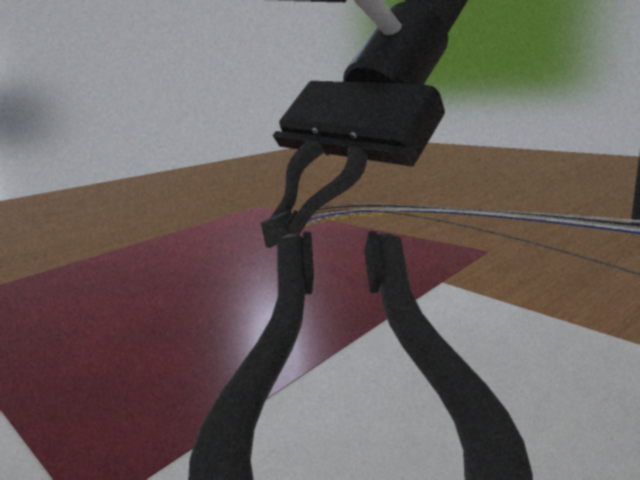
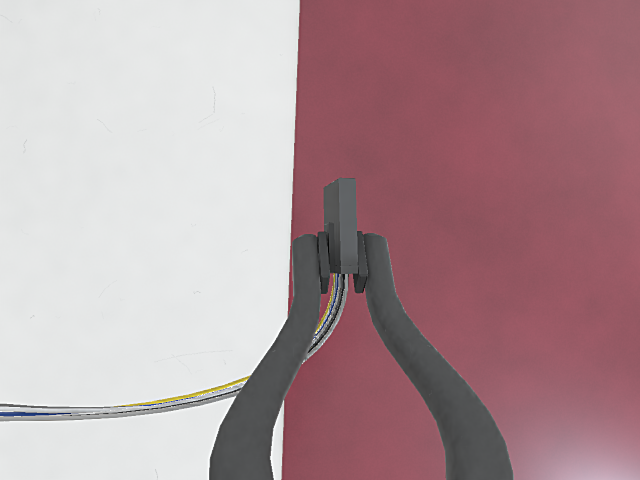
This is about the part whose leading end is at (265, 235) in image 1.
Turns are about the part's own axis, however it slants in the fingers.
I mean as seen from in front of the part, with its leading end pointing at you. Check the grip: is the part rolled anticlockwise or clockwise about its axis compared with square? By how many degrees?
8° anticlockwise
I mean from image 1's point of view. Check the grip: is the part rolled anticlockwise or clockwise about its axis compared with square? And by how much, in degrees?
8° anticlockwise
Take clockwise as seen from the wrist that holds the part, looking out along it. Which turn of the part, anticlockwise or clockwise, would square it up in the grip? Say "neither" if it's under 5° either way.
anticlockwise
